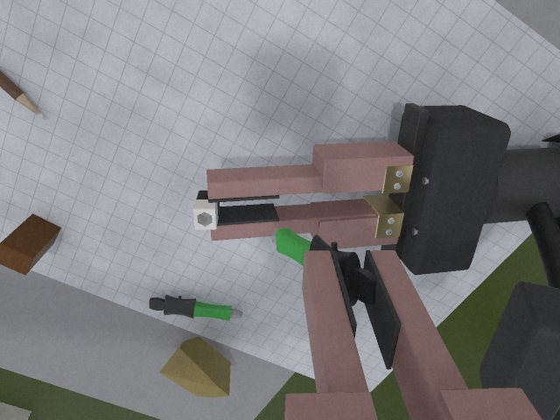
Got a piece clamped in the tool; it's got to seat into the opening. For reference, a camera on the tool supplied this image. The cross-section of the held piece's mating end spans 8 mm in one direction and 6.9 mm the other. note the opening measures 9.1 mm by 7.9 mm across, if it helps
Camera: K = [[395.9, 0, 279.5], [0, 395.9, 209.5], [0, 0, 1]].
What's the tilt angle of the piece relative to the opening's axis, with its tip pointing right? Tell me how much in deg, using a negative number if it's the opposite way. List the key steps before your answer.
Tip at (274, 235)
50 mm back along its center line: (327, 265)
If it were straight, that would be at (278, 298)
The difference has a component of 45.8 px right
At about 2.33 px/mm, that's 45.8 / 2.33 = 19.7 mm
Its tail end leans asin(19.7 / 50) = 23° that way, so its tip points left
=> -23

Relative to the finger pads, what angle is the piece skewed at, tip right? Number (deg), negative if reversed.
-25

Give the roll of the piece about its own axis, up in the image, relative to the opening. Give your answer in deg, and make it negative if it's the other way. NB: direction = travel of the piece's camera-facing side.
0

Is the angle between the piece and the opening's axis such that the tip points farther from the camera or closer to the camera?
farther

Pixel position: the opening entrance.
(204, 219)

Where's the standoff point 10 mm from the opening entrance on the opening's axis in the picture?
(202, 229)

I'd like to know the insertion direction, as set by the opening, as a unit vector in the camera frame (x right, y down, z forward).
[-0.04, -0.48, 0.88]

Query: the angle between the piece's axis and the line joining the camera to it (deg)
31

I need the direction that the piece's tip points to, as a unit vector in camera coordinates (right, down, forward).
[-0.46, -0.20, 0.86]

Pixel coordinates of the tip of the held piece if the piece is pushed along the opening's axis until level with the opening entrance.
(273, 225)
